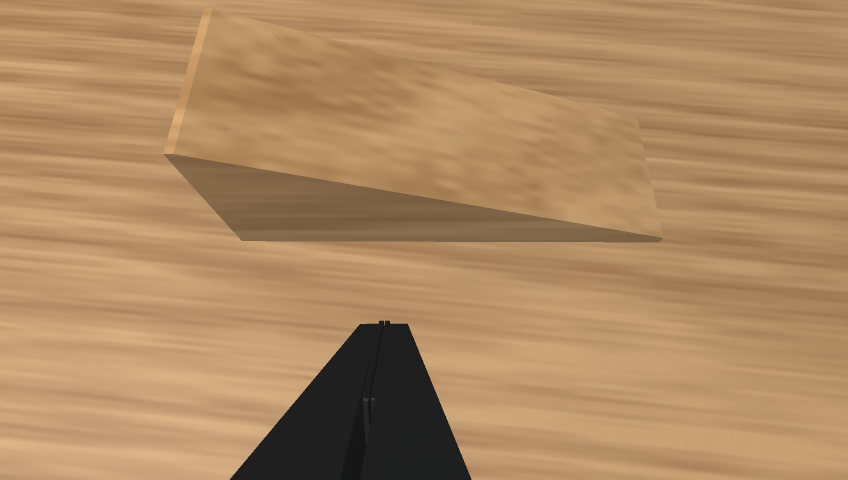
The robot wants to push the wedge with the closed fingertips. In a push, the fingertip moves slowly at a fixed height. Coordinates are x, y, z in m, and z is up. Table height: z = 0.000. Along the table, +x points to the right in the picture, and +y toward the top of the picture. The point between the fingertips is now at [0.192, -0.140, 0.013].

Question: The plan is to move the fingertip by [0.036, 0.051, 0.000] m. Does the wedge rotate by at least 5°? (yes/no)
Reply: yes

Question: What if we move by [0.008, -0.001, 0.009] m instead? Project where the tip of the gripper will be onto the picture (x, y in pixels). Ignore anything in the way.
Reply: [419, 349]

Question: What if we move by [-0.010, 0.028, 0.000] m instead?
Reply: [348, 240]

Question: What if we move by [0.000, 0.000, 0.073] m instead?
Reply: [309, 191]

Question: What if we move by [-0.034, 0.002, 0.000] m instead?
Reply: [239, 344]
